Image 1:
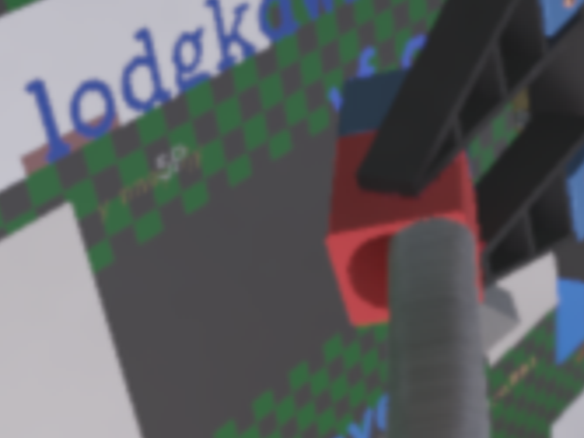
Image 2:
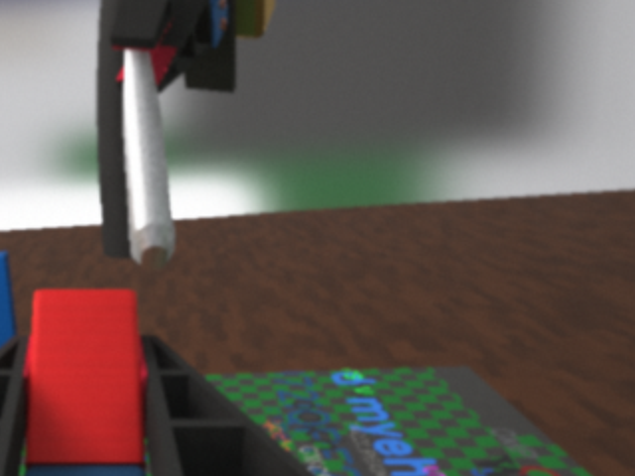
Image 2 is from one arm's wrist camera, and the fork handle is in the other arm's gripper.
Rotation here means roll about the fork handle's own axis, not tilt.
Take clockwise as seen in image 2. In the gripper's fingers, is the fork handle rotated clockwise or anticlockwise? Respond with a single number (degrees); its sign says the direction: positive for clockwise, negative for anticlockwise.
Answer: 10
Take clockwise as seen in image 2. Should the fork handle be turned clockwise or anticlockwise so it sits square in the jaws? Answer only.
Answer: Anticlockwise
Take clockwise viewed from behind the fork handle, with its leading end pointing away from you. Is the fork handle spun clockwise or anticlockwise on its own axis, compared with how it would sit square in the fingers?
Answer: Anticlockwise
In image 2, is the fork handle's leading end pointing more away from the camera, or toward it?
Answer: Toward
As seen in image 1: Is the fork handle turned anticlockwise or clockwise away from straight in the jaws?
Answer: Anticlockwise
